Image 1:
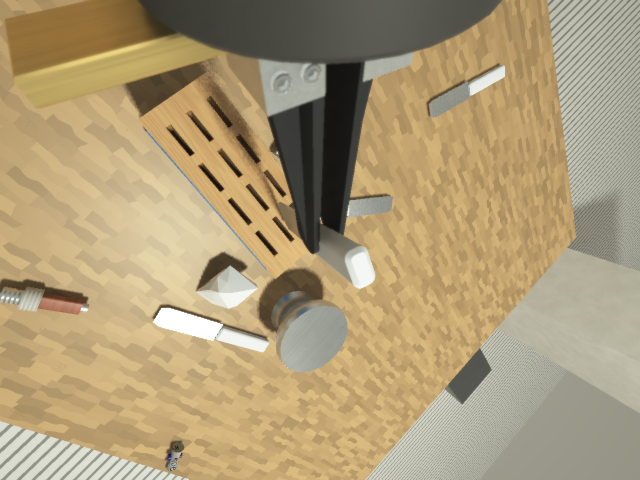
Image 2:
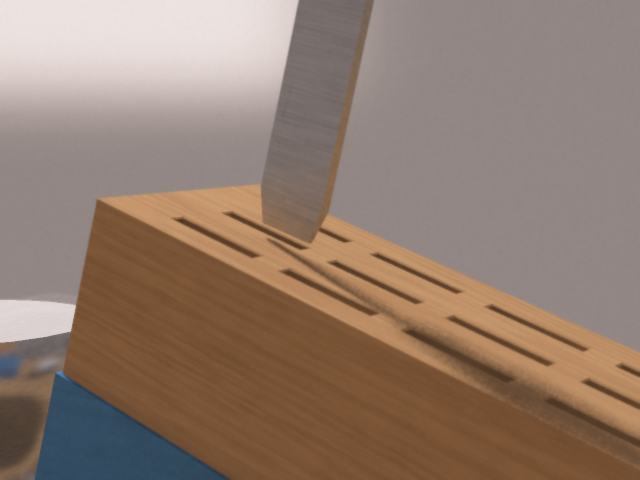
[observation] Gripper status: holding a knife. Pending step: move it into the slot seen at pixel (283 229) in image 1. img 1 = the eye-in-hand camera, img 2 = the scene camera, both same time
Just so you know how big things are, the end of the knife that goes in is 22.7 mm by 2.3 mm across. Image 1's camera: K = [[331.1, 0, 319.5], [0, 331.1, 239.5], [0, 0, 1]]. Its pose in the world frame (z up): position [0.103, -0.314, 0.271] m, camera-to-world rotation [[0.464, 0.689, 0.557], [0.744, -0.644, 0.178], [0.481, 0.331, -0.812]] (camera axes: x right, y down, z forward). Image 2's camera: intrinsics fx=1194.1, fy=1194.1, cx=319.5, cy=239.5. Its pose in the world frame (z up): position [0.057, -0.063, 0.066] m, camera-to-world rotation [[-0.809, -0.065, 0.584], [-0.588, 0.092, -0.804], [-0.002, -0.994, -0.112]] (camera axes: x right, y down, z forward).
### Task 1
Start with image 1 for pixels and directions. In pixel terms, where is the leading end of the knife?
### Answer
[282, 214]
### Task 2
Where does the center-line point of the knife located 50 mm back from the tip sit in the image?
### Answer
[299, 225]
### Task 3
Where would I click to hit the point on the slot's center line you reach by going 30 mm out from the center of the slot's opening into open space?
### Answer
[292, 232]
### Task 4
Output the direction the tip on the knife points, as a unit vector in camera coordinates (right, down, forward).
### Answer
[-0.32, -0.22, 0.92]
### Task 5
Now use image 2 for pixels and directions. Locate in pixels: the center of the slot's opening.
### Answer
[265, 230]
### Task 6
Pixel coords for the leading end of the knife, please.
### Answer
[286, 233]
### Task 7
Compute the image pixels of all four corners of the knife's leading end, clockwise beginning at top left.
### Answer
[262, 223], [266, 223], [311, 243], [307, 243]
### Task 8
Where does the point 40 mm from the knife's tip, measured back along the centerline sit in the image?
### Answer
[323, 58]
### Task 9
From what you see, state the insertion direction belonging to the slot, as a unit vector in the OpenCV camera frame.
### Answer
[-0.24, 0.93, 0.28]
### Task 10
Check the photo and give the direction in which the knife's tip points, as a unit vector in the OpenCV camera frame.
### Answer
[-0.21, 0.96, 0.18]
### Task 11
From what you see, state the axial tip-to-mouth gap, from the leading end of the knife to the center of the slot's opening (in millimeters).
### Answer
4 mm
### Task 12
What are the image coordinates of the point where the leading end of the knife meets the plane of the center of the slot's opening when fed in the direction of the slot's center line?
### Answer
[282, 248]
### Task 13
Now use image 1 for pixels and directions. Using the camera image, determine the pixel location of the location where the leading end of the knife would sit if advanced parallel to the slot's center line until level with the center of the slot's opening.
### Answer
[281, 214]
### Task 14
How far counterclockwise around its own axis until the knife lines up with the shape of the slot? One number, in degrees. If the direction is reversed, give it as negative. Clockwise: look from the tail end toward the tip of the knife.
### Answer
+15
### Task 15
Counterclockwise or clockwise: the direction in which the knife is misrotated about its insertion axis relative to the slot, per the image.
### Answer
clockwise
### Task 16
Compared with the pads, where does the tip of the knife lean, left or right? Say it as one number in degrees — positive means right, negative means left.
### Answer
+4
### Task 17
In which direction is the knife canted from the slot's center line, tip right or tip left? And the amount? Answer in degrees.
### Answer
0 deg
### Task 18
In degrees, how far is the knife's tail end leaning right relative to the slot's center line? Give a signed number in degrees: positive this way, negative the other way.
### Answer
0
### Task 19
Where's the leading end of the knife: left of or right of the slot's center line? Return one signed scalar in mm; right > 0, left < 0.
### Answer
-2
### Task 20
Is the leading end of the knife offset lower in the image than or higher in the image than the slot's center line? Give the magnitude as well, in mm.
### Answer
Higher, 12 mm
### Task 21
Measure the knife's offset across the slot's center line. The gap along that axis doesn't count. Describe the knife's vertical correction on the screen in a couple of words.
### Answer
Move it down
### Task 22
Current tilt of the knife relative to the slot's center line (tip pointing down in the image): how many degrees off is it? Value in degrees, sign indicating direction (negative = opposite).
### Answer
-6
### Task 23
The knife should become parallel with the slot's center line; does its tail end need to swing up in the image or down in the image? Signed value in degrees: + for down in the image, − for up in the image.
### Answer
-6
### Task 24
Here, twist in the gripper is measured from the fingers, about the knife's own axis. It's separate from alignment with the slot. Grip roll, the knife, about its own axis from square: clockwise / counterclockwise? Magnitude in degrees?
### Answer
0 deg
